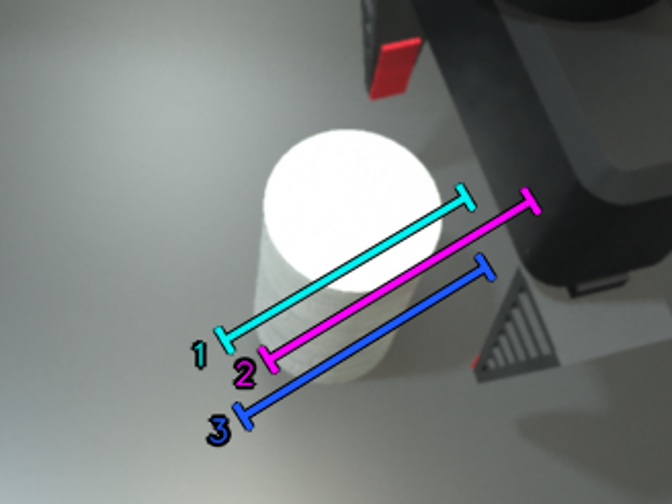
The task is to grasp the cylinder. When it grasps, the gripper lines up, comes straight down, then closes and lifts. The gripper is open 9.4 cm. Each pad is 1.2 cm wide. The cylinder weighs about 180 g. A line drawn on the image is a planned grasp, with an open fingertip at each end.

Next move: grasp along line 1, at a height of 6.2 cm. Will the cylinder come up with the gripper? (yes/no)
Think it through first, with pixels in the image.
Open fingertips: (224, 340) and (465, 197)
Way in: clear.
The fingers overlap it by 3.2 cm from their tips.
Width at the pads: 5.1 cm
Once gripped, the pads press on it head-on.
Weight: about 180 g
Center of mass: (337, 266), 0.6 cm horizontally from the middle of where it's gripped
The pads can hold that.
Answer: yes
